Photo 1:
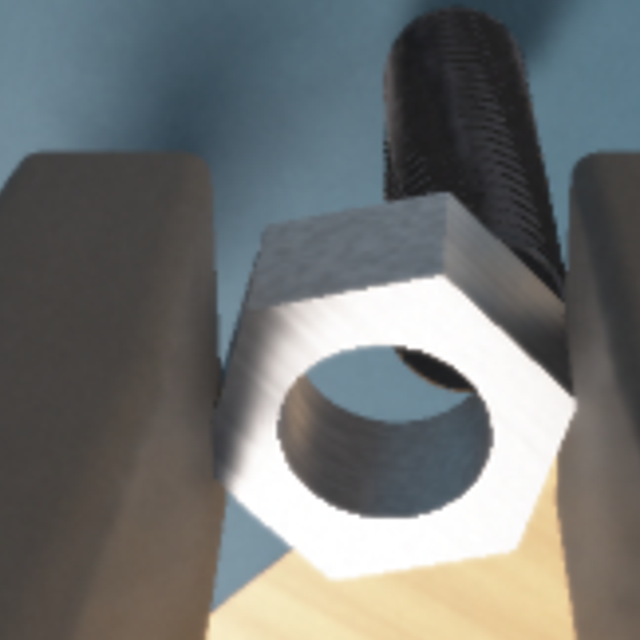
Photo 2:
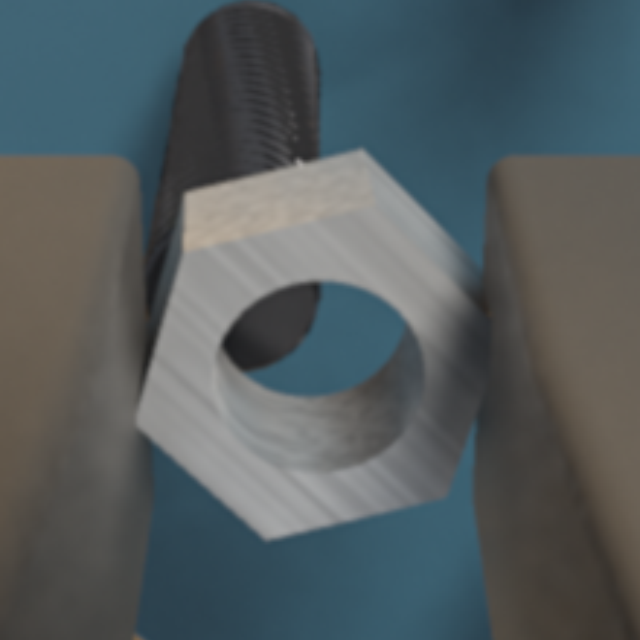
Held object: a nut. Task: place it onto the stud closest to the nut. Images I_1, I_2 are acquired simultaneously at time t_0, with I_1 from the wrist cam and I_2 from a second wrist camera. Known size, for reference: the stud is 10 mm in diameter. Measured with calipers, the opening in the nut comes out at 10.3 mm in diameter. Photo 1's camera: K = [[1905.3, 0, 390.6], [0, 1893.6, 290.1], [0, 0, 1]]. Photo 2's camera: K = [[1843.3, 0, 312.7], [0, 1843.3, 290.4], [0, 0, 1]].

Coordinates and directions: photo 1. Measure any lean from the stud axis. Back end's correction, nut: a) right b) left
a
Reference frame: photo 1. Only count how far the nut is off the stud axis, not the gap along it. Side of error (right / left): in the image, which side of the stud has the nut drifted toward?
Left
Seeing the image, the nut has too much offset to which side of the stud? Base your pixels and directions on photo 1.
The left
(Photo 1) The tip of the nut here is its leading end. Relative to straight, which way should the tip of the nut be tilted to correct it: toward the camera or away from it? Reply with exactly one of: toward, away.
away
